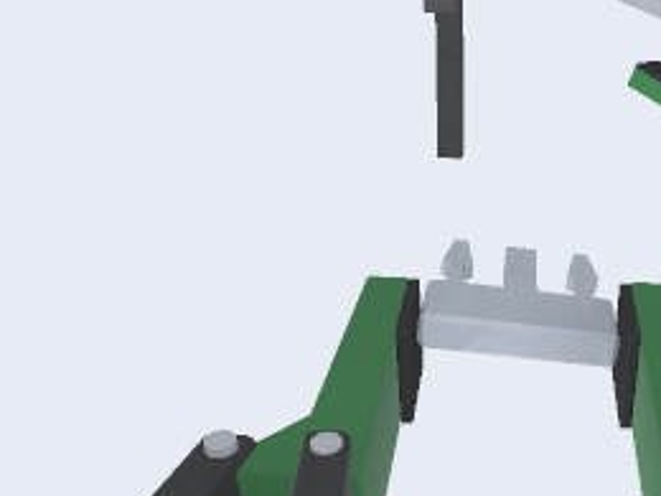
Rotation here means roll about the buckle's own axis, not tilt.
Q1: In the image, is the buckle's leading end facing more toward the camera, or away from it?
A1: away
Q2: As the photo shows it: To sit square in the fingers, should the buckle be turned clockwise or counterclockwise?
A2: counterclockwise
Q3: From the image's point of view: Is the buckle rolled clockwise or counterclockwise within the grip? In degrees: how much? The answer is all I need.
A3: clockwise, 6 degrees
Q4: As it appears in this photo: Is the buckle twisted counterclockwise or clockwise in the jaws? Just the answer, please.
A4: clockwise
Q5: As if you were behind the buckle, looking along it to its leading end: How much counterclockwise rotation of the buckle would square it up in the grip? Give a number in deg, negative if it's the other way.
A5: 6
